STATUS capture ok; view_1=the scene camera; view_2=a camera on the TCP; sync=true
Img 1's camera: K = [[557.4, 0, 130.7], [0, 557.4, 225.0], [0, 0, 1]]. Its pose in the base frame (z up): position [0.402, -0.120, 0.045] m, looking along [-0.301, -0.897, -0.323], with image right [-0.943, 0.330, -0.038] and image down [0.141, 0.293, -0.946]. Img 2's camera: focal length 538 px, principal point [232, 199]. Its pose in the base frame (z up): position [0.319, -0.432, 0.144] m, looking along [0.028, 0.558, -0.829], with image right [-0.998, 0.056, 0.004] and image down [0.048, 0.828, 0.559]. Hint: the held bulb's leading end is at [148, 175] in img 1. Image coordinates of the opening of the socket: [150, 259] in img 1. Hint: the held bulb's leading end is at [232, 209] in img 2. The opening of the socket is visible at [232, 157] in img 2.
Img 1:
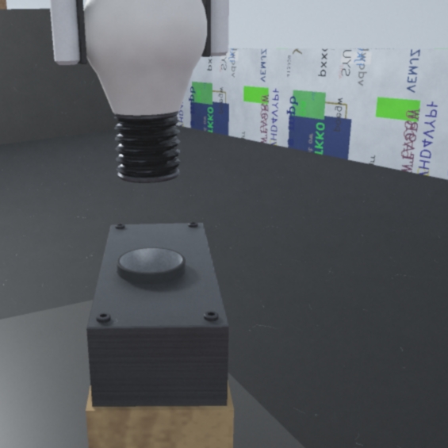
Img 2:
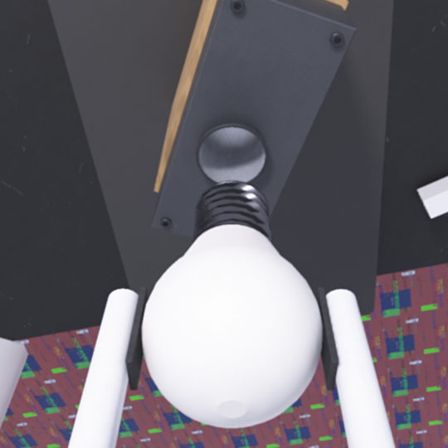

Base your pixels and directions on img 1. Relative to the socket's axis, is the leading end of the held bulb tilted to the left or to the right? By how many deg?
Right, 0.2°
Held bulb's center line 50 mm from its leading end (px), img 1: [144, 45]
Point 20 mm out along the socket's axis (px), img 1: [149, 214]
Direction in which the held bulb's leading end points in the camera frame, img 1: [0.04, 0.94, 0.32]
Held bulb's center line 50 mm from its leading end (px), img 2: [232, 316]
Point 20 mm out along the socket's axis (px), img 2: [232, 183]
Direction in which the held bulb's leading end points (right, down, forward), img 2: [0.00, -0.56, 0.83]
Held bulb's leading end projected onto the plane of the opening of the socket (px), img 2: [232, 157]
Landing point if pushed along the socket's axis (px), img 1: [151, 259]
